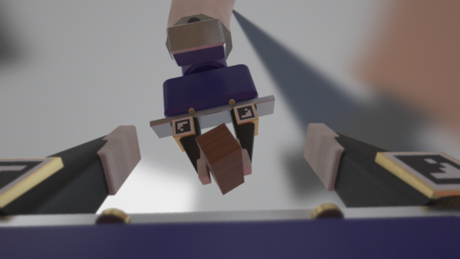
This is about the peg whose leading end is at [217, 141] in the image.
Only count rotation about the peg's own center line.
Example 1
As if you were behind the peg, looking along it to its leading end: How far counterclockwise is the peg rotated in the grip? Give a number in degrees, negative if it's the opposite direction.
-19

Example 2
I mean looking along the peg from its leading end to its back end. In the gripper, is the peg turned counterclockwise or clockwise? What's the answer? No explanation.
counterclockwise

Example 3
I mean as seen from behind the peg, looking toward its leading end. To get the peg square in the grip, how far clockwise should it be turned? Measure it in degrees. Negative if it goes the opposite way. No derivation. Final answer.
-19
